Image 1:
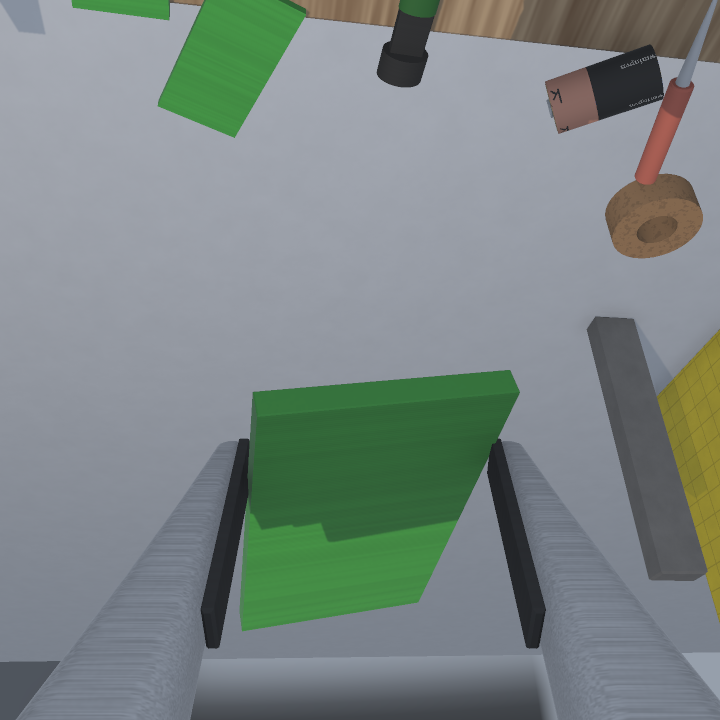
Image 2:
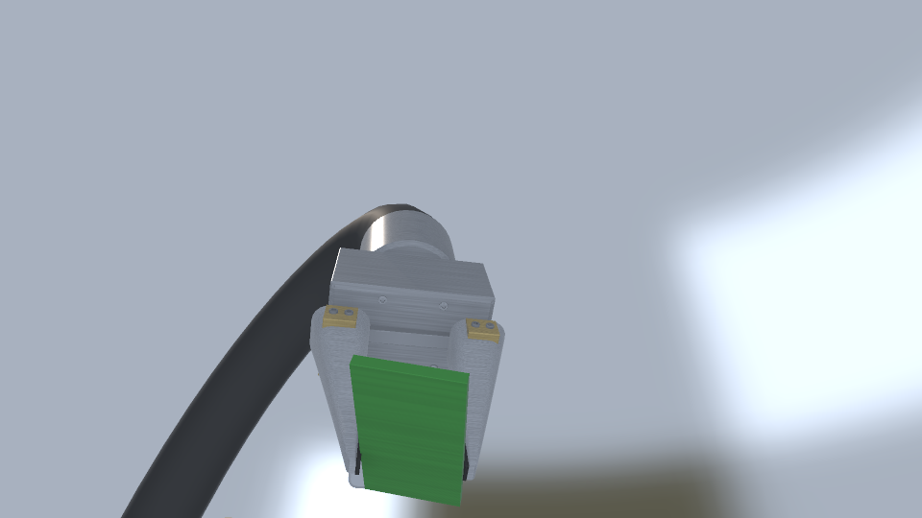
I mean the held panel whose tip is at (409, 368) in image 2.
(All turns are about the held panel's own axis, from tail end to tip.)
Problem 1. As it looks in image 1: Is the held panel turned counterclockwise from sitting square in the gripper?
Yes

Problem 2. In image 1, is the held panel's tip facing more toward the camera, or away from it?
Away

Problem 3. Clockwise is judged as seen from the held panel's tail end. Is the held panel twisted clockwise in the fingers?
No

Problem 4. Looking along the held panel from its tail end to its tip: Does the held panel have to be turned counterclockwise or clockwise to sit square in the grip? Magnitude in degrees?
Clockwise, 13°
